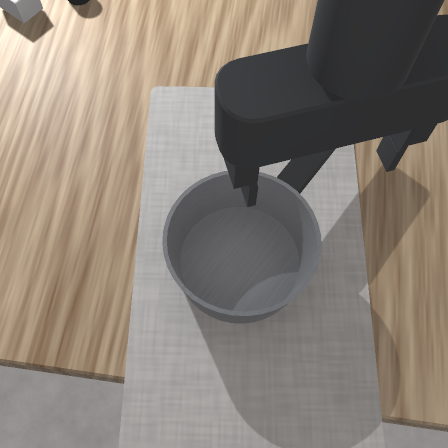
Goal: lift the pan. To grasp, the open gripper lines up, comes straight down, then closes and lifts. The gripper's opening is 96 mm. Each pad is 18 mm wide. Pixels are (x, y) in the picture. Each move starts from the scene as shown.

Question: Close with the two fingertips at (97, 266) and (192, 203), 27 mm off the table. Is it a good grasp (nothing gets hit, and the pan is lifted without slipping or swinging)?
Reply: No.

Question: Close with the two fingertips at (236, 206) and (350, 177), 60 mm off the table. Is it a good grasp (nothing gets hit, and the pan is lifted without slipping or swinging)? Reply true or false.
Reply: false
